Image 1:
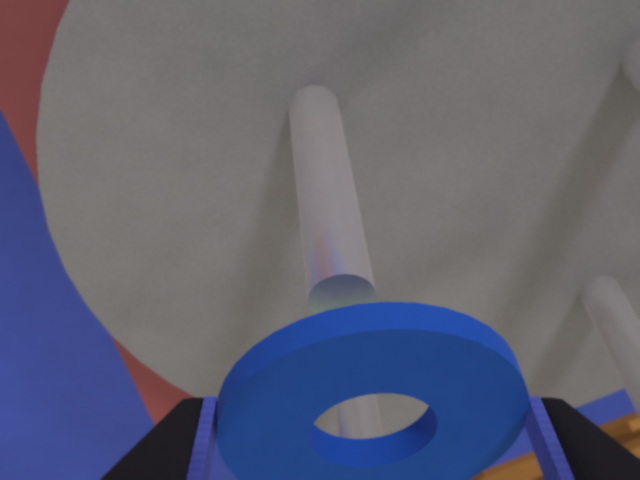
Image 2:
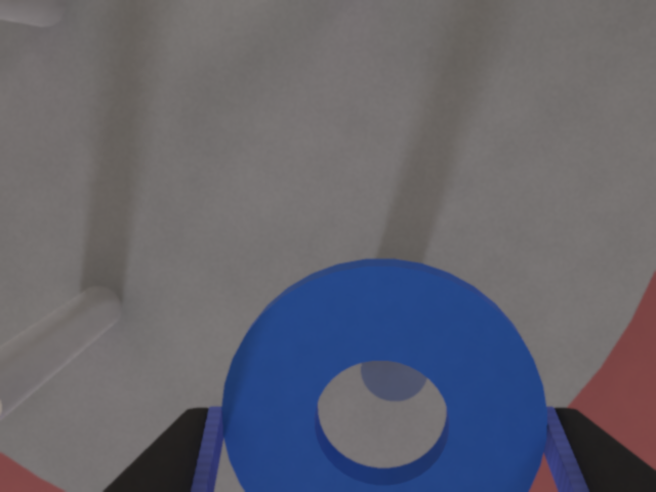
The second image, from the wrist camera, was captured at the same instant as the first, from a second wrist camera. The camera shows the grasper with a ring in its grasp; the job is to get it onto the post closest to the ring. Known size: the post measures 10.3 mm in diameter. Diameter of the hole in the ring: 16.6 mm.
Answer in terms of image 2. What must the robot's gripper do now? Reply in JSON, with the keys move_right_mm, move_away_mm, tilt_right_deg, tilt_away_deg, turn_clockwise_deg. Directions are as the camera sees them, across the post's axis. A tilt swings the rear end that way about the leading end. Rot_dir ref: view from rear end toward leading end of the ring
{"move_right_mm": 1.7, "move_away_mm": 1.7, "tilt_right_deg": 0, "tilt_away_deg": 0, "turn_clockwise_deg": 0}
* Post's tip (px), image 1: (341, 298)
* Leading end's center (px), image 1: (369, 403)
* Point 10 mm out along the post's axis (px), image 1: (349, 350)
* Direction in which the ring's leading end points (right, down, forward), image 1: [-0.09, -0.67, 0.74]
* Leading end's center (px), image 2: (381, 409)
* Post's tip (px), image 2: (394, 370)
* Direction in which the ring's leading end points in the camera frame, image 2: [0.09, -0.21, 0.97]
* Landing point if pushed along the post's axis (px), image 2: (383, 359)
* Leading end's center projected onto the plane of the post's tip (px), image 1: (353, 305)

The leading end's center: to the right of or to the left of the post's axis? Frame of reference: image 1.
Right

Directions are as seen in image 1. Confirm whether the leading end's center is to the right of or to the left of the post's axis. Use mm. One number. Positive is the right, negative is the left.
+1.5
